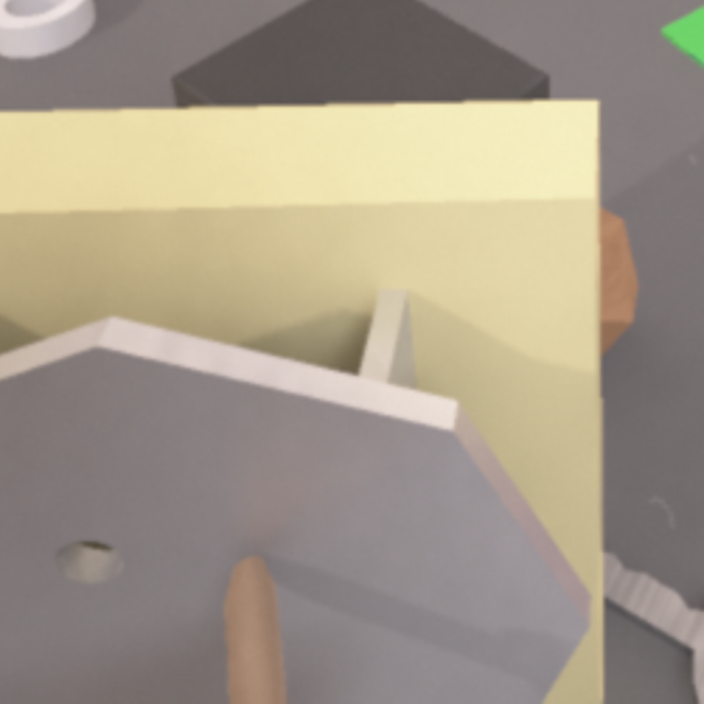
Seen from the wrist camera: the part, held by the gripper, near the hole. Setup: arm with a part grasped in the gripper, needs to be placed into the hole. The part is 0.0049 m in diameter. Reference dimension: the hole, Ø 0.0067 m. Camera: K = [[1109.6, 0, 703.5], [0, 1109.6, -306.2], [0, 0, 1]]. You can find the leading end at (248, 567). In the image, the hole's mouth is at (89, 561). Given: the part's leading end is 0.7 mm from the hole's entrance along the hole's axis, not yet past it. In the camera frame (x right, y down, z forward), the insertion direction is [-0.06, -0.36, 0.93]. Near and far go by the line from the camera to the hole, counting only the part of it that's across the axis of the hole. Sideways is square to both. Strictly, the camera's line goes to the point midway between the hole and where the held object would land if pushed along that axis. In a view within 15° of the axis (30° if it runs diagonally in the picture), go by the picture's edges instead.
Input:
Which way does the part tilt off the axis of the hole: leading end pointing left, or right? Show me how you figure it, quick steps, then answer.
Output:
Leading end at (248, 567)
10 mm back along its center line: (256, 672)
If it were straight, that would be at (214, 681)
The difference has a component of 36.8 px right
At about 10.6 px/mm, that's 36.8 / 10.6 = 3.5 mm
Its rear end leans asin(3.5 / 10) = 20° that way, so its leading end points left
Final answer: Left
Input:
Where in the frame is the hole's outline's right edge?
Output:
(122, 567)
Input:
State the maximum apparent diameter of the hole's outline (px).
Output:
68
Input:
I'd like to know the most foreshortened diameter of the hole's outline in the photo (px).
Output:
42
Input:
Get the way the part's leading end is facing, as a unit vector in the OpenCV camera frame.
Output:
[-0.42, -0.35, 0.84]
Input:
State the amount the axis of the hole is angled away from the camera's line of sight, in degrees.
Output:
61
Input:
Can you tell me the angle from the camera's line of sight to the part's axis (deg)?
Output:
57
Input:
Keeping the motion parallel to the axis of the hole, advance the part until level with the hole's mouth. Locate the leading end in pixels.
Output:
(250, 560)
